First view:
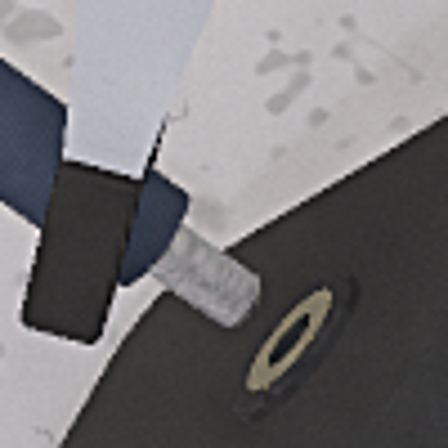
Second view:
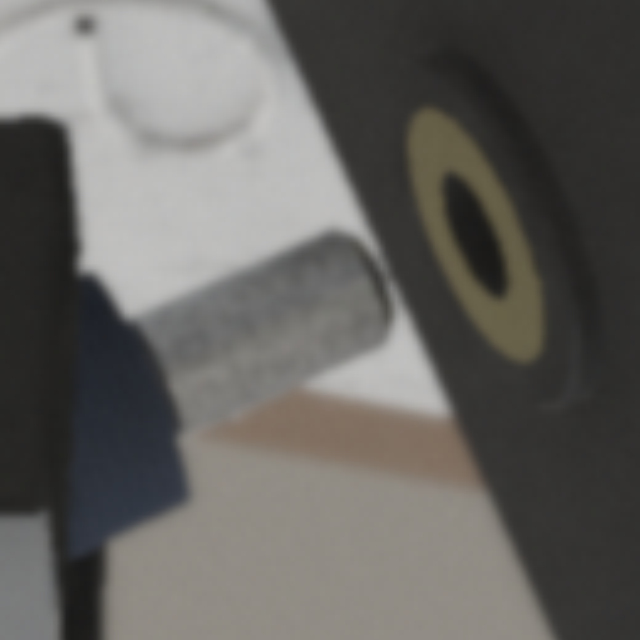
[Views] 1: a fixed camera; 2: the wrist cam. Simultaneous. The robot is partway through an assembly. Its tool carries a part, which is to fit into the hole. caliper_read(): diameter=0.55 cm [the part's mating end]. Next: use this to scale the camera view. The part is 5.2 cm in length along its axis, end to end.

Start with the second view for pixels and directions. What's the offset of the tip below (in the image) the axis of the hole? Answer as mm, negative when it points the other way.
0
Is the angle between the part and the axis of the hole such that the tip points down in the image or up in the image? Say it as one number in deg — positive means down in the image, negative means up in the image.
-1
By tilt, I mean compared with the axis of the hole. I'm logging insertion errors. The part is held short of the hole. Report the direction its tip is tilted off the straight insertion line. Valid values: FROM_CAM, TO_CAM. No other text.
TO_CAM
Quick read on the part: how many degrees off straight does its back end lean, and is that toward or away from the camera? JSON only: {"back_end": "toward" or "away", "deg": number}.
{"back_end": "away", "deg": 3}
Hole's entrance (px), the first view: (289, 340)
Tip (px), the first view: (248, 308)
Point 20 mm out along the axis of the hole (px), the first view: (121, 206)
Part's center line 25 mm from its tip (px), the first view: (30, 151)
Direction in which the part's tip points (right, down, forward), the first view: [0.78, 0.55, 0.31]
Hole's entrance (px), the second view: (475, 235)
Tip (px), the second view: (375, 279)
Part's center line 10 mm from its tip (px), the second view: (159, 376)
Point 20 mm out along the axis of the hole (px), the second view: (47, 423)
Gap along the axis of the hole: 5 mm
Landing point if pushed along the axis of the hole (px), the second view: (475, 235)
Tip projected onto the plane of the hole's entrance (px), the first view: (289, 340)
